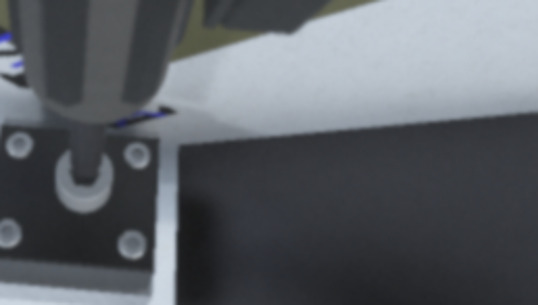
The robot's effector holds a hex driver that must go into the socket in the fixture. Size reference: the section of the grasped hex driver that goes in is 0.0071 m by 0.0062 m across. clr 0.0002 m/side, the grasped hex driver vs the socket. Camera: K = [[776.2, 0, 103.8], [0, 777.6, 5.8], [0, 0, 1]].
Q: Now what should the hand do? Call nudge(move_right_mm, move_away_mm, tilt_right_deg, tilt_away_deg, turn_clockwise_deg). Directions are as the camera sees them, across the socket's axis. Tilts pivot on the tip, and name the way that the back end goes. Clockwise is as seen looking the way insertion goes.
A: nudge(0.0, 0.0, 0, 0, 0)
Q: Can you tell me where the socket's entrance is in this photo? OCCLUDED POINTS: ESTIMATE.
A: [84, 172]
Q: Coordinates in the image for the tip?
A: [85, 163]
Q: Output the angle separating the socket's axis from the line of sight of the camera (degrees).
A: 19 degrees
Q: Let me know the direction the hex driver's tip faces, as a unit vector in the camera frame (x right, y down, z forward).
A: [-0.05, 0.52, 0.85]
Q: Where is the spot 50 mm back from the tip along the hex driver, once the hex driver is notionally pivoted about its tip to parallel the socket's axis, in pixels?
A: [95, 58]
